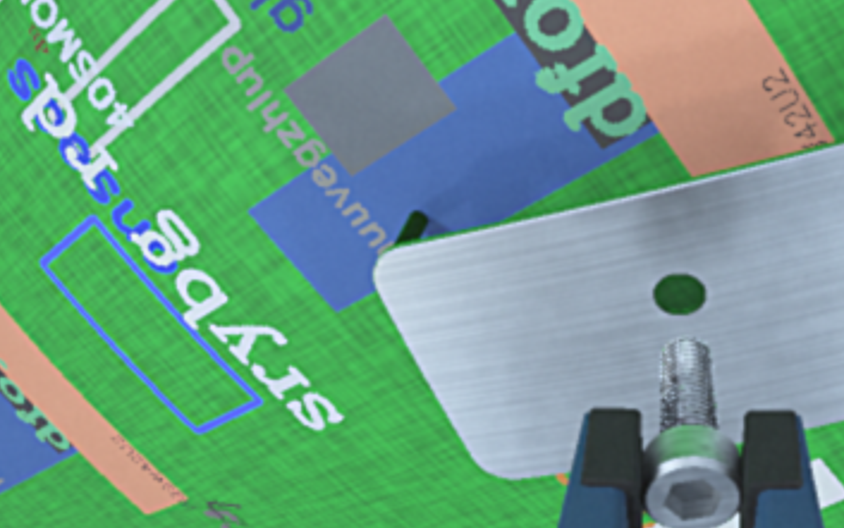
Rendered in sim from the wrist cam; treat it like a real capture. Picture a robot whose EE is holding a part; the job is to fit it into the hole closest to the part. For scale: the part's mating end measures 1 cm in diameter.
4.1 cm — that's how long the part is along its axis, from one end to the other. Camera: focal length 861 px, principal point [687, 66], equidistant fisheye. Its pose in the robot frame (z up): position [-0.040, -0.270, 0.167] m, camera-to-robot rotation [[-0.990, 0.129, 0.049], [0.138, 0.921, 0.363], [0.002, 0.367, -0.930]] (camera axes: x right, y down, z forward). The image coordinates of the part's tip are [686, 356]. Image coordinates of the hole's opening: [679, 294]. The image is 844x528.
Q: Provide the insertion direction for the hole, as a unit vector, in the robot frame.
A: [0.00, 0.00, -1.00]

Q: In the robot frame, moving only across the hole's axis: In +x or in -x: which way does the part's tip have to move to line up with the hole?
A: +x

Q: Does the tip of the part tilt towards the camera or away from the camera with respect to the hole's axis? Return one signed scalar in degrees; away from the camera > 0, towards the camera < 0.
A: 8

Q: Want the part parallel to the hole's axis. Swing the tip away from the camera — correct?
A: No

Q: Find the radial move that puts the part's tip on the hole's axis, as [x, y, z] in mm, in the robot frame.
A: [1.3, -0.3, 0.0]

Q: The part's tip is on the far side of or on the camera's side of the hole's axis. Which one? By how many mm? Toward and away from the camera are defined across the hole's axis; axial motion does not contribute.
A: 0 mm

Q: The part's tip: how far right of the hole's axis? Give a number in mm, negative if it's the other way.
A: 1

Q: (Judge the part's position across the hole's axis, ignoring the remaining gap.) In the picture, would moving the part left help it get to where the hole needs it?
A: Yes
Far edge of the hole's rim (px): [679, 315]
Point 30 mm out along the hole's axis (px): [678, 394]
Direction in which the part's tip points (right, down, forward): [-0.03, -0.23, 0.97]
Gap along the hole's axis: 20 mm
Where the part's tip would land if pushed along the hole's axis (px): [686, 295]
